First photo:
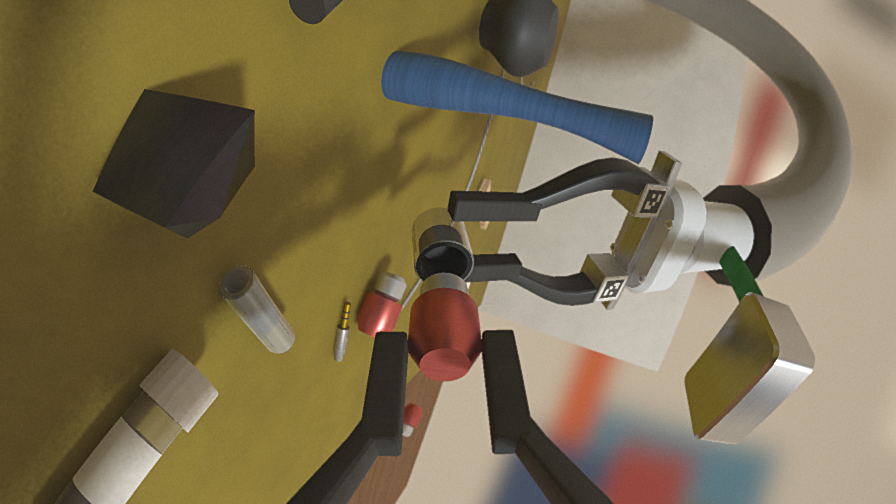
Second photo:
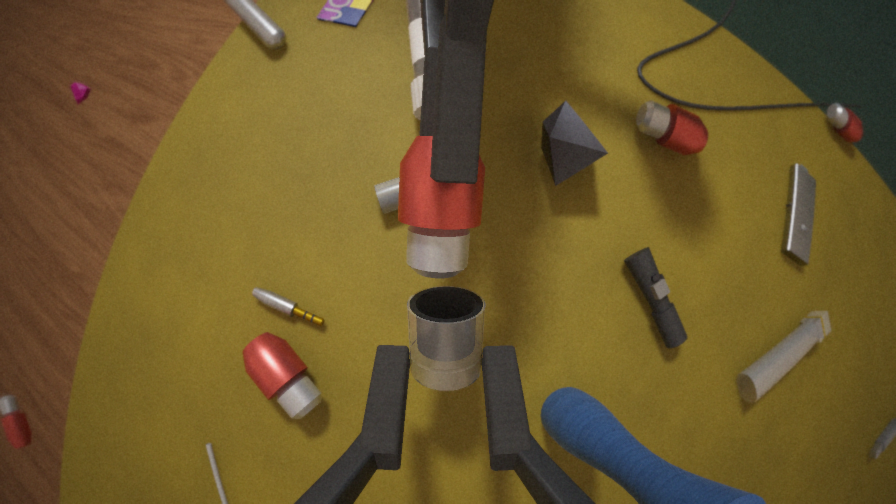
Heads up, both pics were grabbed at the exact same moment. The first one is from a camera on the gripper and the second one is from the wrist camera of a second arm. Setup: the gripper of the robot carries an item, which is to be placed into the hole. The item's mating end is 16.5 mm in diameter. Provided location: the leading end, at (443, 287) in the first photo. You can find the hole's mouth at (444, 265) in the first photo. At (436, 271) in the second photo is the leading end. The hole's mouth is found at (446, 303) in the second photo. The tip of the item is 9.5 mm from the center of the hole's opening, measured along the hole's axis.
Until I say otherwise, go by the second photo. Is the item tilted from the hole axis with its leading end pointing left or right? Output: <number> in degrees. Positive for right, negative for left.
-3
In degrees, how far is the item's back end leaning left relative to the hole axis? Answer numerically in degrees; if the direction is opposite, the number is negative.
-3
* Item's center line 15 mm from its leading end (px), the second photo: (439, 216)
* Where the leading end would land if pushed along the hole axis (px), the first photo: (441, 270)
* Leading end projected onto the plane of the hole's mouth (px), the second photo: (436, 301)
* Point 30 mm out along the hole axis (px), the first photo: (454, 326)
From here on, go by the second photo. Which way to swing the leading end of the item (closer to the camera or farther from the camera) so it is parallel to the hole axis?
Farther
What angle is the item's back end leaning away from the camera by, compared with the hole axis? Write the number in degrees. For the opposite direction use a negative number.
+6
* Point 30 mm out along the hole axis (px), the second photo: (446, 197)
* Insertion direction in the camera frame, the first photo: [-0.11, -0.59, 0.80]
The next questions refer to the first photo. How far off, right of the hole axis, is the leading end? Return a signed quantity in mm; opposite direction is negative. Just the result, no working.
-1.4
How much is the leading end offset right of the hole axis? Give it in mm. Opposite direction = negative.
-1.4
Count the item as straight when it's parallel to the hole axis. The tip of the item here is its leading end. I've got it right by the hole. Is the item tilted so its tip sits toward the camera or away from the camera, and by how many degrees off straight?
Tip away from the camera, 5°
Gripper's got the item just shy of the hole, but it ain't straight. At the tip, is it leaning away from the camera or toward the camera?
Away
